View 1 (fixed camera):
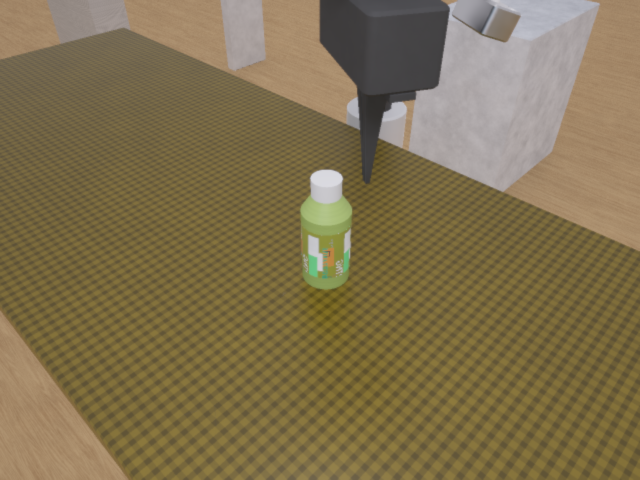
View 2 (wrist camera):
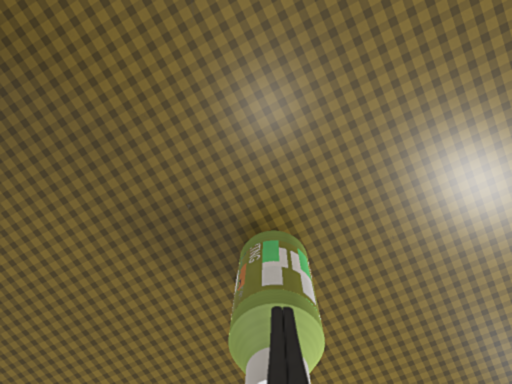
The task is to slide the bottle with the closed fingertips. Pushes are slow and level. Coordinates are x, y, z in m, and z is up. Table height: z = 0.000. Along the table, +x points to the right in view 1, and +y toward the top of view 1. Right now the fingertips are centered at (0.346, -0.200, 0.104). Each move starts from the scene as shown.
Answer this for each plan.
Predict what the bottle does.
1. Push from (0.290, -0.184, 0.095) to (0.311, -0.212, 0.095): It starts to tip over.
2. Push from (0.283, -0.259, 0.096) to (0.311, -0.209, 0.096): It starts to tip over.
